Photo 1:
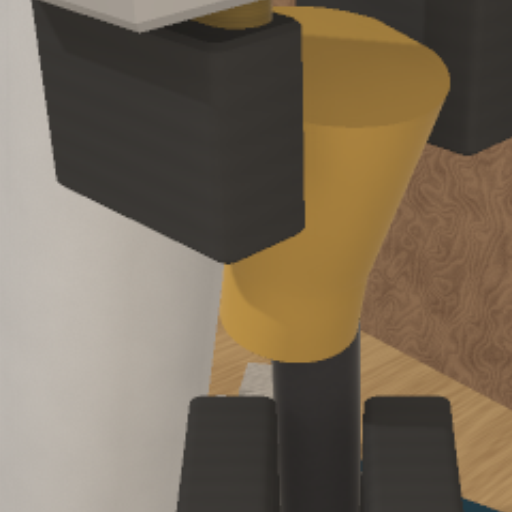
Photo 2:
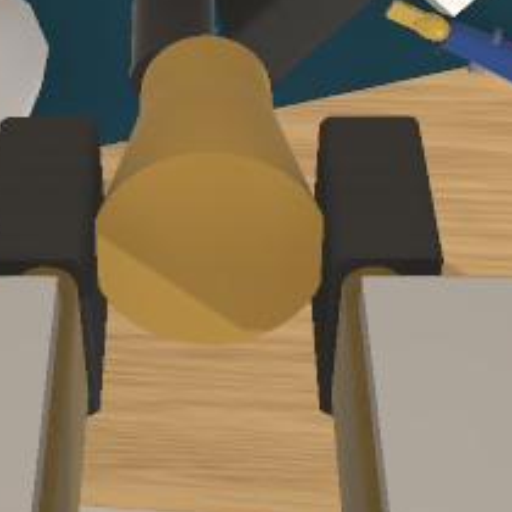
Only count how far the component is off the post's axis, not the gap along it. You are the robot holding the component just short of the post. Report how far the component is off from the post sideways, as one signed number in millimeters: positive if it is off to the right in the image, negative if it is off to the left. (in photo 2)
+4 mm
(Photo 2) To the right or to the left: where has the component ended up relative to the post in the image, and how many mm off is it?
To the right, 4 mm
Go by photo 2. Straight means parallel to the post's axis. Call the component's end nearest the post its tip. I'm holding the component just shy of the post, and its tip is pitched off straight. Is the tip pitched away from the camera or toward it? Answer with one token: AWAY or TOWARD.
AWAY
